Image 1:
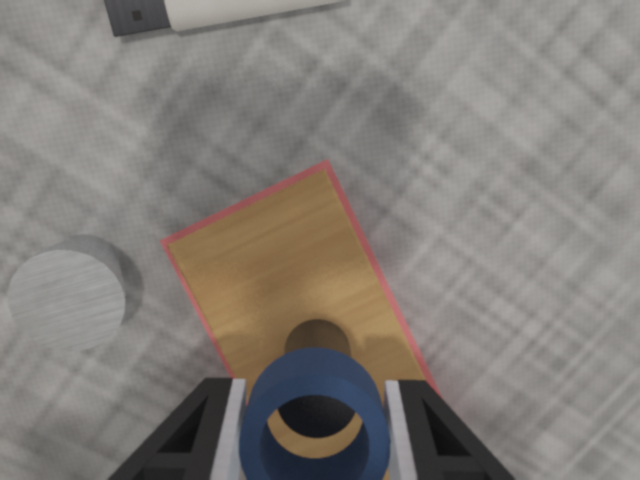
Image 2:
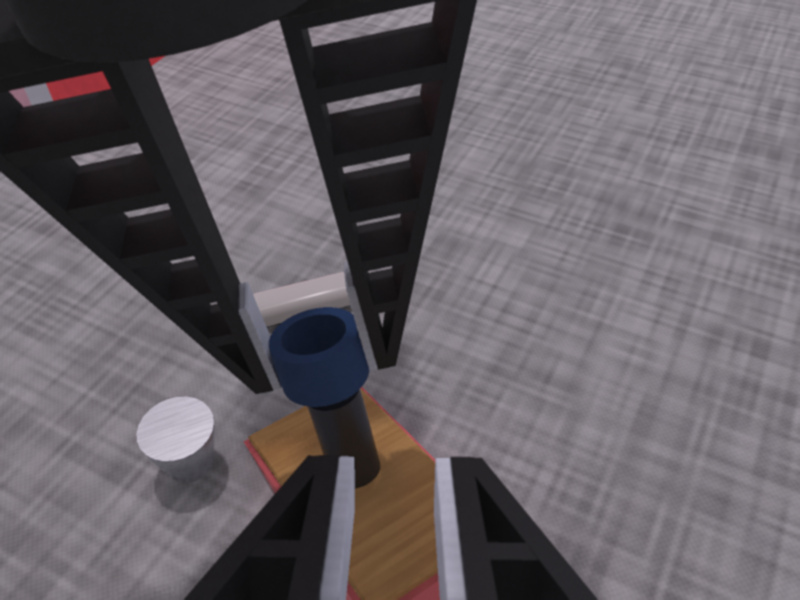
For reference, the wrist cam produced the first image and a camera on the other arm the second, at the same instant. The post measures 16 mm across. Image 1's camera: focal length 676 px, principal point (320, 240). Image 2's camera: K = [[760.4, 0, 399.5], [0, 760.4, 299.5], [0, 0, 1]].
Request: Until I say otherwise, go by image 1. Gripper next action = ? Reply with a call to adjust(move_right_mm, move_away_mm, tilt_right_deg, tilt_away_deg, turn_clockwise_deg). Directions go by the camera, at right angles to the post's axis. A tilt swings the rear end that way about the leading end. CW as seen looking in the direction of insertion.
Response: adjust(0.4, -0.3, 0, 0, 0)
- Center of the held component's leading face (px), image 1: (314, 412)
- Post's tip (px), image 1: (317, 399)
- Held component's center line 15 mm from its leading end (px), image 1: (314, 446)
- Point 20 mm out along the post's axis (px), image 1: (316, 443)
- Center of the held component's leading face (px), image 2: (326, 377)
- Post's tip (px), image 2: (332, 391)
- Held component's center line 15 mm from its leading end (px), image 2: (313, 334)
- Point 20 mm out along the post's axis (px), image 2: (315, 336)
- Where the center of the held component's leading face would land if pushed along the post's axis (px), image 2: (330, 392)
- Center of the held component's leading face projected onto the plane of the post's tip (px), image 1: (315, 400)
